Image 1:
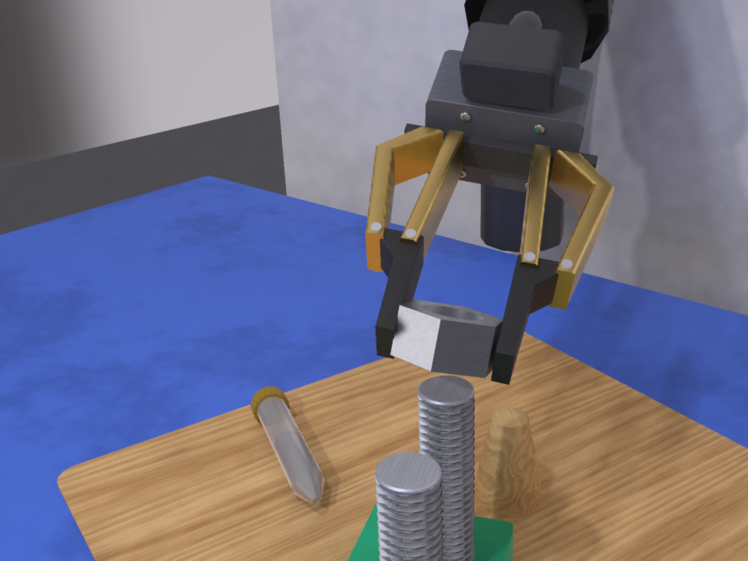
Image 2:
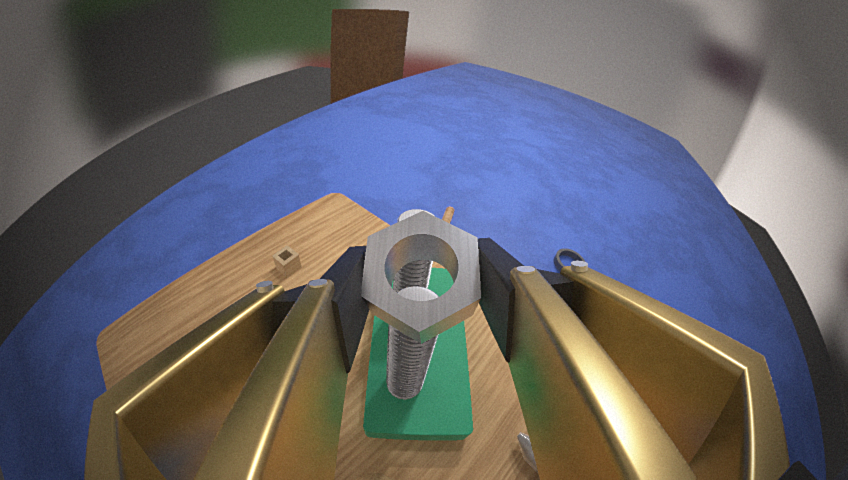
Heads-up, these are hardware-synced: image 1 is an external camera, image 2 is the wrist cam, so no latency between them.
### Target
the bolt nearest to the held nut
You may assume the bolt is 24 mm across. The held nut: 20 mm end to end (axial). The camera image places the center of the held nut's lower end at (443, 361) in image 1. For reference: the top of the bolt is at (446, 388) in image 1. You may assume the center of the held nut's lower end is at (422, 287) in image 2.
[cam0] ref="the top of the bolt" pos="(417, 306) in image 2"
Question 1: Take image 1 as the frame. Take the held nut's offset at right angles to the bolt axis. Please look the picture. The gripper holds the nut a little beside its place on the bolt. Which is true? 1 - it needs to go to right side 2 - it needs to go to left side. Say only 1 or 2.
1

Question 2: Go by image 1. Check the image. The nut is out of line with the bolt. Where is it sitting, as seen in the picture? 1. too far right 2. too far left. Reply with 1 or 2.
2

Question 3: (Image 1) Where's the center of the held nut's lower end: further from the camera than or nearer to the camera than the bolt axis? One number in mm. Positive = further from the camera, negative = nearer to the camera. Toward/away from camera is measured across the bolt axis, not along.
-0.1

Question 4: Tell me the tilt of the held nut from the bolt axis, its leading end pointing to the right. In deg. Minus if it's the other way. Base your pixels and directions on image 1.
-11

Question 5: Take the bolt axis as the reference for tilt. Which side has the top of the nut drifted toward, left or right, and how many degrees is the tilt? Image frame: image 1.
Right, 11°

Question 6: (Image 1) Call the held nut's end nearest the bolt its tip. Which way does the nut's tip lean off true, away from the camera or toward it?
Toward
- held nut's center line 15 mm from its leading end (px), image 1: (450, 325)
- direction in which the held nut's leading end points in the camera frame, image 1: [-0.18, 0.98, 0.14]
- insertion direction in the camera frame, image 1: [0.04, 0.92, 0.39]
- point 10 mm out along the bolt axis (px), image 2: (419, 292)
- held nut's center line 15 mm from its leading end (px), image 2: (421, 272)
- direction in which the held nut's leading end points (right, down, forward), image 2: [0.02, 0.50, 0.87]
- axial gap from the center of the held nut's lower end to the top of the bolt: 12.4 mm
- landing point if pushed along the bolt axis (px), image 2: (419, 306)
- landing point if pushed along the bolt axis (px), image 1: (443, 388)
